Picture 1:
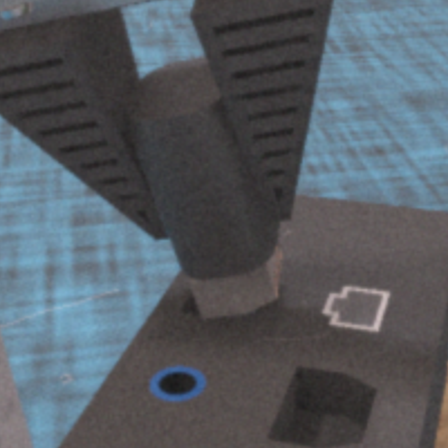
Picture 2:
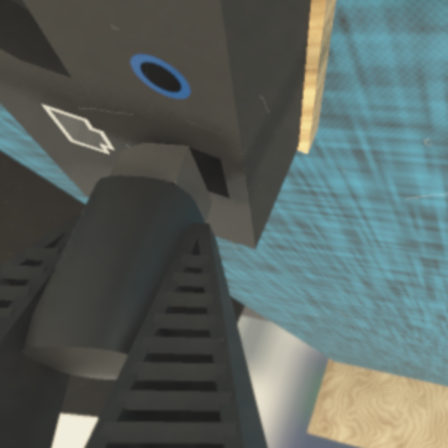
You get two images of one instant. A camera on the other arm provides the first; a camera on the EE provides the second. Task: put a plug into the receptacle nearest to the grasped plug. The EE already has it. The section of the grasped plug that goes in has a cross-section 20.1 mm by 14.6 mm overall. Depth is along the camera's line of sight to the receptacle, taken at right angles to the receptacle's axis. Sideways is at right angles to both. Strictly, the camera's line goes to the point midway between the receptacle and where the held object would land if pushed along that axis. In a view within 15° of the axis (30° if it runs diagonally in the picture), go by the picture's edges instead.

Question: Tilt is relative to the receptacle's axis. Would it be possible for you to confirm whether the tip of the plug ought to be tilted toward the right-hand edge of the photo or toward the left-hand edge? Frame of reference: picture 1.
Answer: It ought to be tilted toward the left-hand edge.

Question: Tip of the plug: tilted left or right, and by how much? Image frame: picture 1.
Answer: Right by 14°

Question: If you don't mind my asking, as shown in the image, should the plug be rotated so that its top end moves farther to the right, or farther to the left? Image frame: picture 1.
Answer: Its top end should move 14° farther to the right.

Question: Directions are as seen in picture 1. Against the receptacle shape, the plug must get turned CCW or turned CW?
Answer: CW

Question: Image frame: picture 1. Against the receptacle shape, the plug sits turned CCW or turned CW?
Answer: CCW

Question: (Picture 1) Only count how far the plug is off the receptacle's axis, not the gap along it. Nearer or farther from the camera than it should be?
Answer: nearer

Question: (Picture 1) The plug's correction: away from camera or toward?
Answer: Away from the camera.

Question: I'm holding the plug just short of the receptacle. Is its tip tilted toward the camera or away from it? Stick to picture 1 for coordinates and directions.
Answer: Away from the camera.

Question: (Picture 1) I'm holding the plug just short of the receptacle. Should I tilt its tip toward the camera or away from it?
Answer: Toward the camera.

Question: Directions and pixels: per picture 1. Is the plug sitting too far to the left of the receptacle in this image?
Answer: No

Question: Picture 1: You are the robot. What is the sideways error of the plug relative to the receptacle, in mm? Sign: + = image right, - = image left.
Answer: +2.7 mm
